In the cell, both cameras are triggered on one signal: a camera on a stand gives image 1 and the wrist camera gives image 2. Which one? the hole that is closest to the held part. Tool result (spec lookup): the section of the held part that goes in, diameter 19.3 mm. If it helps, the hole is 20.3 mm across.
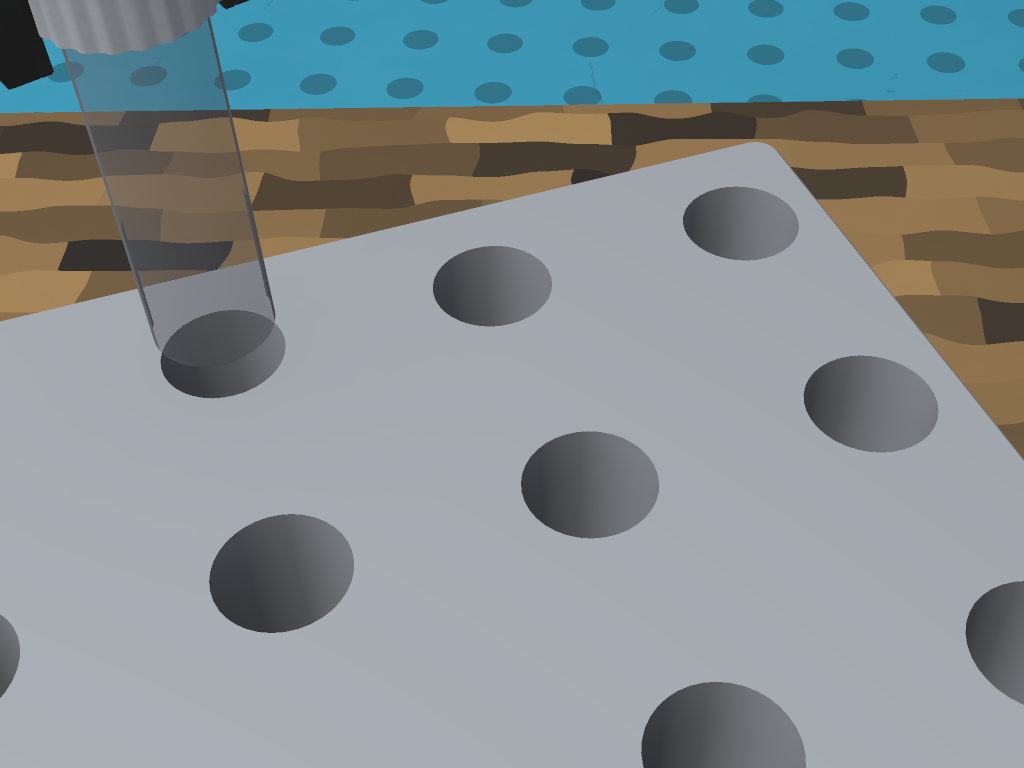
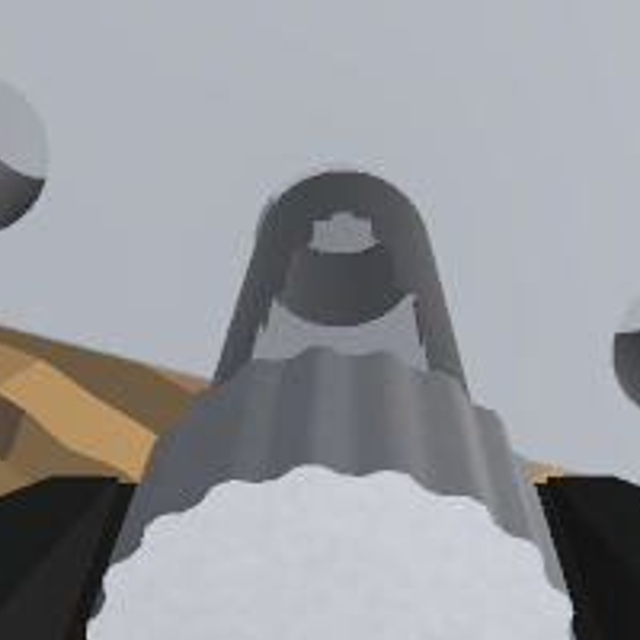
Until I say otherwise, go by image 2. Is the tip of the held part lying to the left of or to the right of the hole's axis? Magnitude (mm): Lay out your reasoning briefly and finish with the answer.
Tip at (343, 253), hole at (338, 247)
Gap along the axis ≈ 7.2 mm
Pushed straight in, it lands at (343, 235)
Its miss has a component of 4.4 px to the right
Scale that way ≈ 8.47 px/mm
Offset = 4.4 / 8.47 = 0.5 mm
Answer: right, 0.5 mm
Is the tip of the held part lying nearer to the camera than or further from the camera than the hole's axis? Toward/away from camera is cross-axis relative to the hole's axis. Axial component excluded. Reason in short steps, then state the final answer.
Image 2: tip at (343, 253), hole at (338, 247)
Image 1: tip at (215, 327), hole at (223, 352)
Let g be the gap along the axis, d the offset away from image 2's camera, and s the offset to the right in image 2
s ≈ 0.5 mm
In image 2 it looks 0.6 mm out along the axis: 0.28 g + 0.96 d - 0.01 s = 0.6
In image 1 it looks 4.2 mm out along the axis: 0.73 g + 0.67 d - 0.17 s = 4.2
Solving: g = 7.2 mm, d = -1.5 mm
Answer: nearer
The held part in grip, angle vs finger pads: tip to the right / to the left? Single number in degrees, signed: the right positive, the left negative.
1
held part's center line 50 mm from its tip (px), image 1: (141, 52)
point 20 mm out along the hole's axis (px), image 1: (198, 259)
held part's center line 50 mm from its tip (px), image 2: (337, 474)
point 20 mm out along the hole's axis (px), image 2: (336, 303)
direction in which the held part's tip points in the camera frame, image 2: [0.02, -0.41, 0.91]
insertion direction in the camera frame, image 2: [0.02, -0.41, 0.91]
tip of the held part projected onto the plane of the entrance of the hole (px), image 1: (224, 359)
